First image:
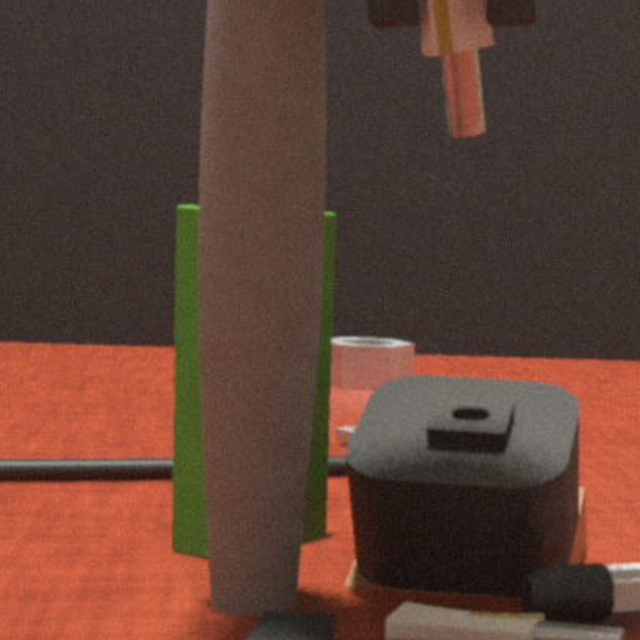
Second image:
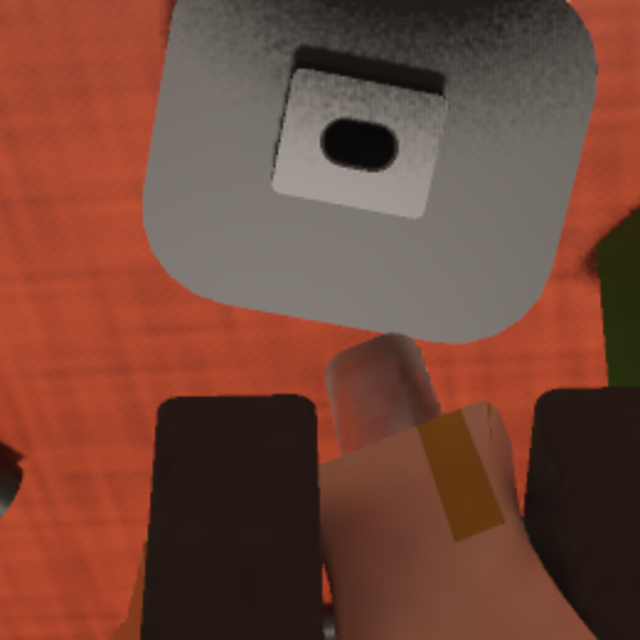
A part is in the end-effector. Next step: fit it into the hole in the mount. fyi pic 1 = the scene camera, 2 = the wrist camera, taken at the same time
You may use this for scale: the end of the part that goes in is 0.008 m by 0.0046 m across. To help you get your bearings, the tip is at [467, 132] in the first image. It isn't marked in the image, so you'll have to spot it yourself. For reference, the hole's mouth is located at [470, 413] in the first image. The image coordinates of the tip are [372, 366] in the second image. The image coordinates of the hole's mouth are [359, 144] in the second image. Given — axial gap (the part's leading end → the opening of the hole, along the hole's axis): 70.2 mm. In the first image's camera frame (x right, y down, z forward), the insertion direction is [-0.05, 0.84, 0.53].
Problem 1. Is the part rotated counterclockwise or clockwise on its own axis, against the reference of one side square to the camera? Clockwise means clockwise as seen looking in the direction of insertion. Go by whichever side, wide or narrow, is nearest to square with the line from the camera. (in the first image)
Counterclockwise
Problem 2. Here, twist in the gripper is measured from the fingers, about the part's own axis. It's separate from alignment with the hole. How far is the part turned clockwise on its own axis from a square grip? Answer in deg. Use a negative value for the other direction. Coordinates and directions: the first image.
-21
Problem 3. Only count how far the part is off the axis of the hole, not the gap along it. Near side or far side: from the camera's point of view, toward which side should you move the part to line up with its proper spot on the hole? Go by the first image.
Near side
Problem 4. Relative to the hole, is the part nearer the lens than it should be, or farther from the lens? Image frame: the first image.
Farther
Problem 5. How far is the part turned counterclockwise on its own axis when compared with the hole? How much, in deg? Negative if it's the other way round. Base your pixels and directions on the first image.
33
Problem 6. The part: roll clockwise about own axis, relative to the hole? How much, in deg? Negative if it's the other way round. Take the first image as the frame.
-33
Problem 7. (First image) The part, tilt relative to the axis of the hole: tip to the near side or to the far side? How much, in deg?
1° to the near side
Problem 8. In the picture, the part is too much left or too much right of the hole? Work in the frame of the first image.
Too much right
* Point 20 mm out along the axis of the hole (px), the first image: [467, 340]
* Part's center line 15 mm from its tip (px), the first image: [460, 64]
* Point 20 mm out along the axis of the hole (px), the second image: [366, 186]
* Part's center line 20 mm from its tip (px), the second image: [404, 477]
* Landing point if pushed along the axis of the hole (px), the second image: [345, 158]
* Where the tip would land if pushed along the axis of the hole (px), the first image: [477, 409]
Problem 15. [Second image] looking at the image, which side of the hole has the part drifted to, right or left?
left
